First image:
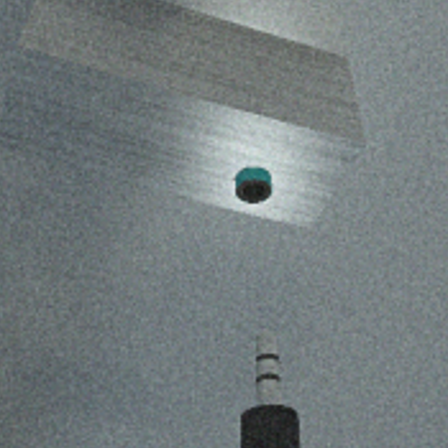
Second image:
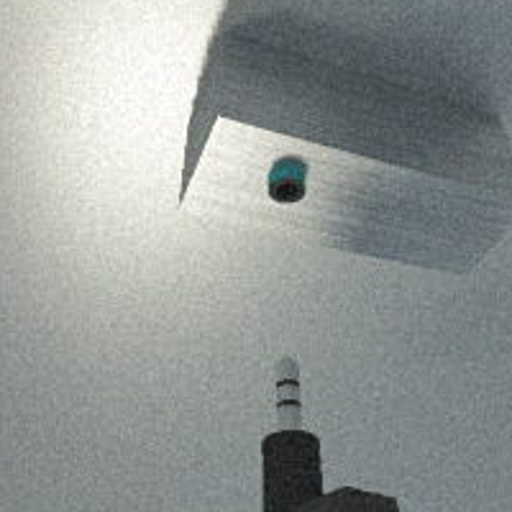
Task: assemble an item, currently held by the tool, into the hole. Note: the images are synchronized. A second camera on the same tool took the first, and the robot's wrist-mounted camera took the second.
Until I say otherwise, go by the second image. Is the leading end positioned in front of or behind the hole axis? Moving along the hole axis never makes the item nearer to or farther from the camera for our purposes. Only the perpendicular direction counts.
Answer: Behind
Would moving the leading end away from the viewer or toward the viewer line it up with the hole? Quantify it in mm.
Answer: Toward, 3.2 mm
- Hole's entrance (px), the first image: x=253, y=191
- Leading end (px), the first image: x=266, y=335
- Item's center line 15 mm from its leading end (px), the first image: x=269, y=422
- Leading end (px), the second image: x=286, y=361
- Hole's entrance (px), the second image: x=287, y=190
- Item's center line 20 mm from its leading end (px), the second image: x=292, y=480
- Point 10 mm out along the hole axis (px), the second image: x=288, y=231
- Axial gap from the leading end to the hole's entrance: 34.1 mm
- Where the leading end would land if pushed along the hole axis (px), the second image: x=281, y=203
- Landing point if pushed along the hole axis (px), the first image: x=259, y=179
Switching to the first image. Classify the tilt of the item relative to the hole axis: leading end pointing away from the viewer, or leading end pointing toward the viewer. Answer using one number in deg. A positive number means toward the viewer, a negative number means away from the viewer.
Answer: +0.7
